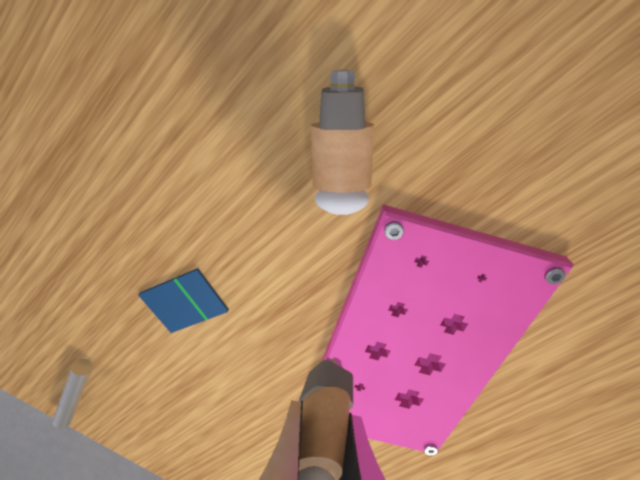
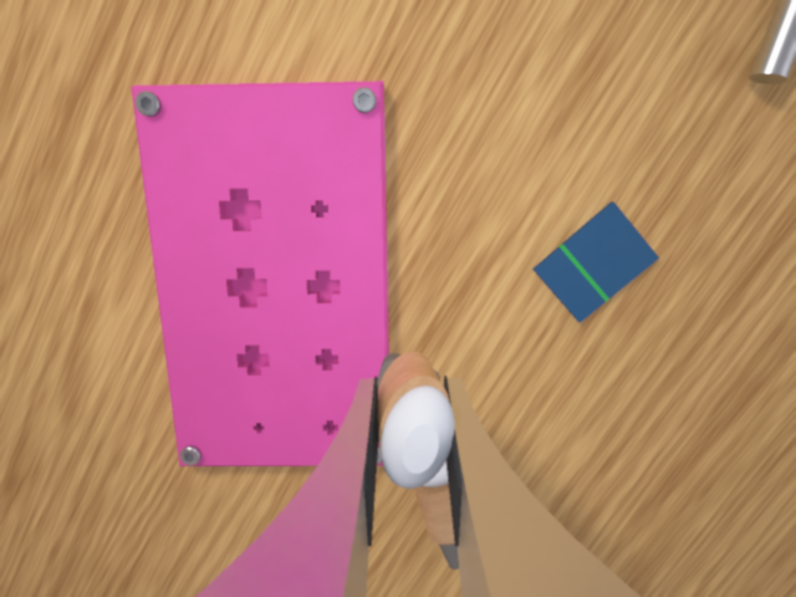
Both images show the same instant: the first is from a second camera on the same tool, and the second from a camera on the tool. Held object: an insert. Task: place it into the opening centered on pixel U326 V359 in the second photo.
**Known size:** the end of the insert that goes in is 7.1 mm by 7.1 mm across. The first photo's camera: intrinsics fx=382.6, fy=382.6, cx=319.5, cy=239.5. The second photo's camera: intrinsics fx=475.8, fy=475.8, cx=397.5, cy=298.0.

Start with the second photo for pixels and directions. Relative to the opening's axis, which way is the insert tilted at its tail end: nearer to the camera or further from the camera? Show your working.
If it were straight, the insert would be seen about 22° from end-on
It's seen about 16° from end-on
Its tail end leans 22 - 16 = 6° nearer to the camera, so its tip points further from the camera
Final answer: Nearer
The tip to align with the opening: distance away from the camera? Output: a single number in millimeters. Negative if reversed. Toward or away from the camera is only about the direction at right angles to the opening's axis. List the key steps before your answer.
The second photo: tip at [401, 374], opening at [326, 359]
The first photo: tip at [332, 362], opening at [397, 309]
Let g be the gap along the axis, d the offset away from the second photo's camera, and s the offset to the right in the second photo
s ≈ 21.9 mm
In the second photo it looks -4.2 mm out along the axis: 0.37 g + 0.91 d - 0.17 s = -4.2
In the first photo it looks 14.4 mm out along the axis: 0.64 g - 0.55 d - 0.53 s = 14.4
Solving: g = 29.8 mm, d = -12.6 mm
Final answer: 12.6
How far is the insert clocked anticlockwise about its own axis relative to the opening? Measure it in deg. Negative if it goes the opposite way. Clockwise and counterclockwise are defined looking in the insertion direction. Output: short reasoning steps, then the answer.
Across its tip, its midline runs from [390, 371] to [411, 377]
Matched to the opening, that would run from [389, 375] to [412, 374]
So it's rolled about 17° clockwise
Final answer: -17
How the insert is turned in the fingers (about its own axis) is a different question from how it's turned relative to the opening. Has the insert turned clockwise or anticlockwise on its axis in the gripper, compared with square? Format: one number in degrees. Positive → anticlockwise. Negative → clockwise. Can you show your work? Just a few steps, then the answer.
Across its tip, its midline runs from [390, 371] to [411, 377]
Square in the fingers, that would run from [389, 375] to [412, 374]
So it's rolled about 17° clockwise
Final answer: -17
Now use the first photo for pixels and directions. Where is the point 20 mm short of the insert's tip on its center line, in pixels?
[323, 417]
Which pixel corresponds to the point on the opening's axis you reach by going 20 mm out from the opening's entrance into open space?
[404, 345]
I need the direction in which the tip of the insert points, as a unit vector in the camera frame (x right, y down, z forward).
[0.17, -0.55, 0.82]
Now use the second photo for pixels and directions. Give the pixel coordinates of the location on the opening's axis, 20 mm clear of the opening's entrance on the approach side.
[315, 384]
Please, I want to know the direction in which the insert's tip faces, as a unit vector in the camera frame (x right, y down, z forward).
[-0.07, -0.11, 0.99]
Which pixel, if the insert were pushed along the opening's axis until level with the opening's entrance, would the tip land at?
[401, 340]
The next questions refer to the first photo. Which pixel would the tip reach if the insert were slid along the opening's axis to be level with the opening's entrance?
[335, 306]
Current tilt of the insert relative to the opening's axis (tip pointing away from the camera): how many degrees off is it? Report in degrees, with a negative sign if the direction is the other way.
-4
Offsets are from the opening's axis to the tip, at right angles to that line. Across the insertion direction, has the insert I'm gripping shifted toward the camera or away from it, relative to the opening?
It has shifted toward the camera.
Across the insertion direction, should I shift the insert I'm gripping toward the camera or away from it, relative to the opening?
I should shift it away from the camera.
